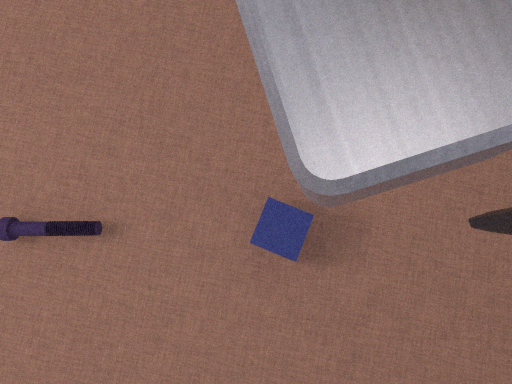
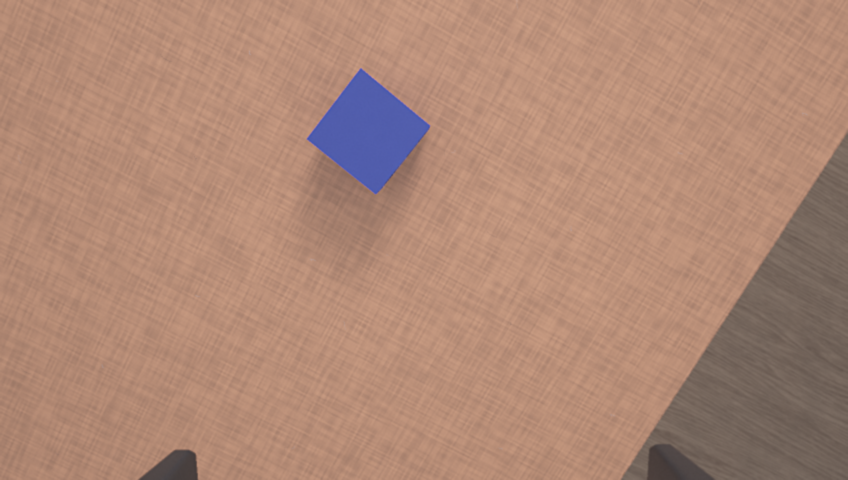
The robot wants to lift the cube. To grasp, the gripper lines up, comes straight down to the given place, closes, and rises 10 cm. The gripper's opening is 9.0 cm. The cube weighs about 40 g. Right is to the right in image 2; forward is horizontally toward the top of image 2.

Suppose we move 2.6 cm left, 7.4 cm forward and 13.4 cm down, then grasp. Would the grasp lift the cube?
Yes
